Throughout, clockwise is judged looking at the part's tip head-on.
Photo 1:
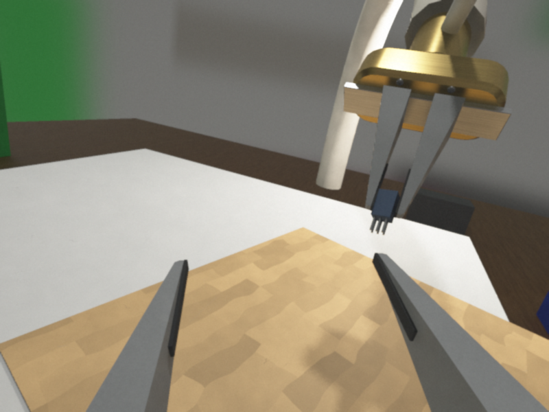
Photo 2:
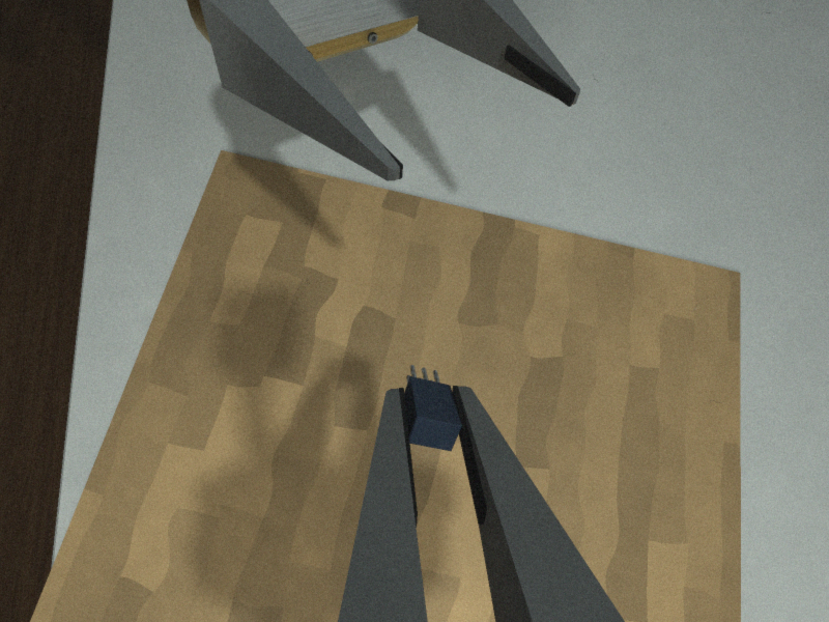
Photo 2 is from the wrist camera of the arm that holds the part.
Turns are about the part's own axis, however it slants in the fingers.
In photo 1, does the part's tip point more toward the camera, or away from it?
Toward
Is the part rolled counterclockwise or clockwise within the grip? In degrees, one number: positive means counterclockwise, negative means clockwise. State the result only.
16.7
